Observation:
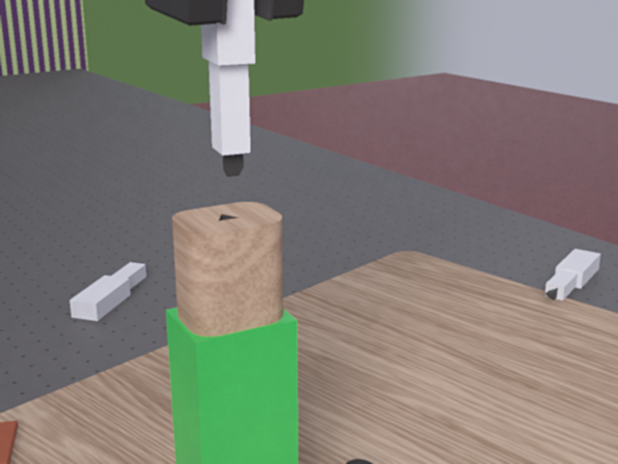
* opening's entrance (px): (226, 217)
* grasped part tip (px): (231, 175)
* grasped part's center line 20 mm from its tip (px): (229, 103)
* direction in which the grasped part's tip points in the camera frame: [0.00, 0.94, 0.33]
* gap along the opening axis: 11.0 mm
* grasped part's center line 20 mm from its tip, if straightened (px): (229, 103)
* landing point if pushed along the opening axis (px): (233, 213)
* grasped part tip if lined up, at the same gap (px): (225, 178)

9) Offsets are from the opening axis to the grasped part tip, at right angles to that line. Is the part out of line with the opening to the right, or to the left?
right

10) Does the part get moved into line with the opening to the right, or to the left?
left

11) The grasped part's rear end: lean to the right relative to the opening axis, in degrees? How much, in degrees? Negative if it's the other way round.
0

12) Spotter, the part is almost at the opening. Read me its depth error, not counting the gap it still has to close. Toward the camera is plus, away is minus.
-3.2 mm

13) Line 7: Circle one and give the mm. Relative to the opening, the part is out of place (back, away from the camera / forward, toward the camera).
Back, away from the camera, 3.2 mm
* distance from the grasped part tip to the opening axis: 3.7 mm
